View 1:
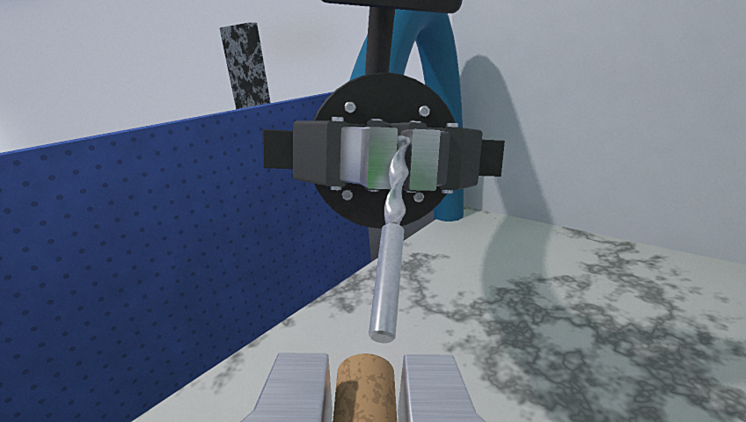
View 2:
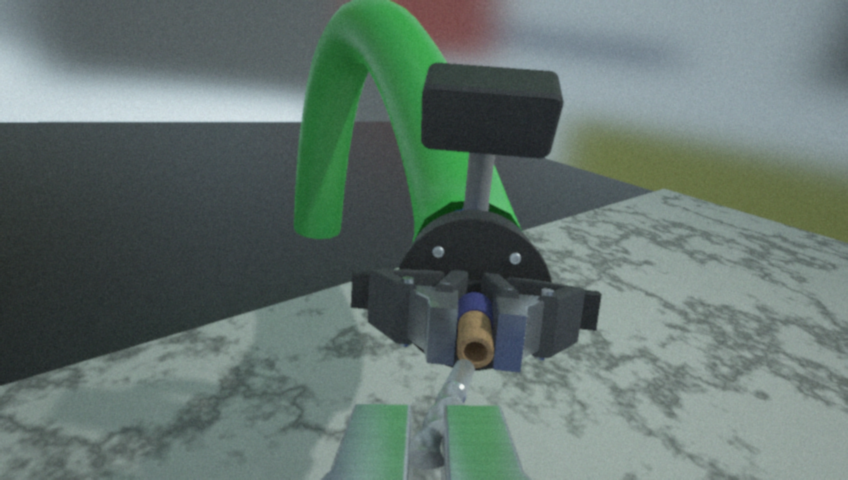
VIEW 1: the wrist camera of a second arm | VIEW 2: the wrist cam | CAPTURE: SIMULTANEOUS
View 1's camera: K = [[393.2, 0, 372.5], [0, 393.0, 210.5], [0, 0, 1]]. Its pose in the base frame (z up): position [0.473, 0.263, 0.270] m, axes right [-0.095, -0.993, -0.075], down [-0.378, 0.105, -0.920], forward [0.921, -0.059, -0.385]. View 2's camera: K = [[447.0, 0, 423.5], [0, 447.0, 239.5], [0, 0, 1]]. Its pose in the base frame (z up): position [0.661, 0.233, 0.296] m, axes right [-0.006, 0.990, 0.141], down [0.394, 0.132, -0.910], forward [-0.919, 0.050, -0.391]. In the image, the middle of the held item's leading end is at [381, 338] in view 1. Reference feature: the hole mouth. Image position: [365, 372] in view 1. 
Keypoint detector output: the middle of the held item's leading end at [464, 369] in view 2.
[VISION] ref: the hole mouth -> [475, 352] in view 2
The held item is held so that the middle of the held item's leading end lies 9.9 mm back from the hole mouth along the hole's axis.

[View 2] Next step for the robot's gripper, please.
Swing the held item's tail end 4.2° to the right and 22.1° further from the camera, pivoting on its leading end. Shift the held item 0.37 cm to the right. Then guide it straight in.
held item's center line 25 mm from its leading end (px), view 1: [390, 252]
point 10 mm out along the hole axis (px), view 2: [476, 369]
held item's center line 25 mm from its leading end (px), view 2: [456, 387]
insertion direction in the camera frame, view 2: [0.09, -0.29, 0.95]
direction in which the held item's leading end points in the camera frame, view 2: [0.17, 0.09, 0.98]
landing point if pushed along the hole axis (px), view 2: [464, 352]
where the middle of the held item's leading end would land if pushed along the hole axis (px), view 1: [382, 373]

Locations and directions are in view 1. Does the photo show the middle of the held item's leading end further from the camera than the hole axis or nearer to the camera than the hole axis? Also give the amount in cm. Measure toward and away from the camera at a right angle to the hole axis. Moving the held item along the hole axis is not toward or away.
further, 0.06 cm
